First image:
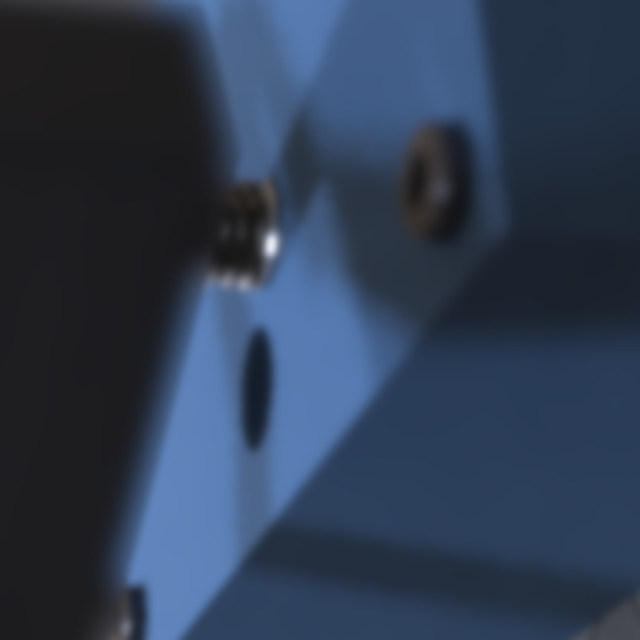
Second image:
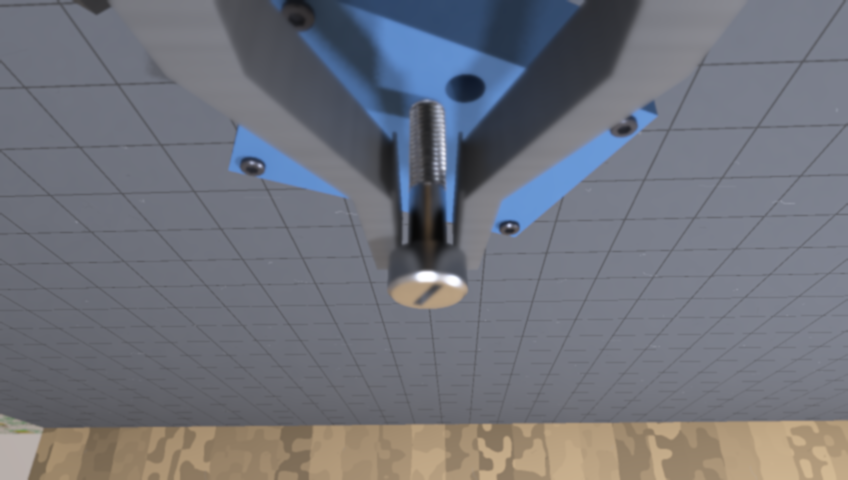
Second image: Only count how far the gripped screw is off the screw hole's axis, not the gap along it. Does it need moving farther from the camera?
No.
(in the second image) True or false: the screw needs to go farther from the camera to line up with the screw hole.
False
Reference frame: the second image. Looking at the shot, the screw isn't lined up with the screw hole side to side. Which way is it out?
Left
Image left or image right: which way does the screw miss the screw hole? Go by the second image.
Image left
